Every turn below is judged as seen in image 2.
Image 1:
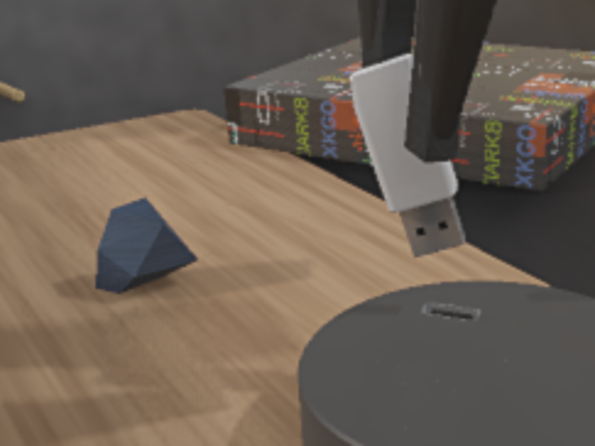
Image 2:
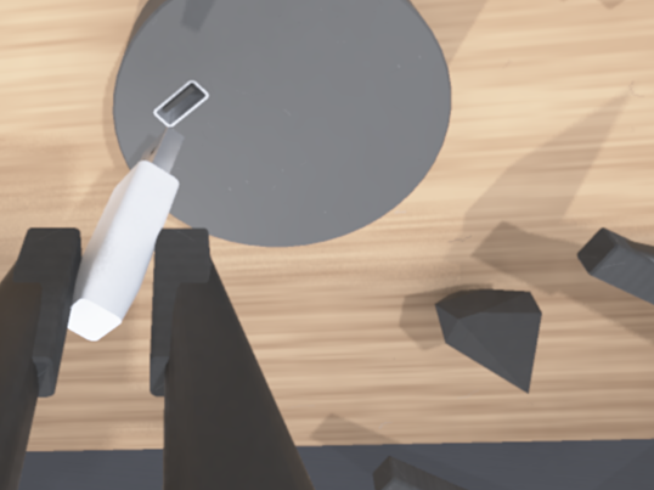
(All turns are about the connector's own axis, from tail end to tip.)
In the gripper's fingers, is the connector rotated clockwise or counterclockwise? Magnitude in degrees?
29 deg clockwise
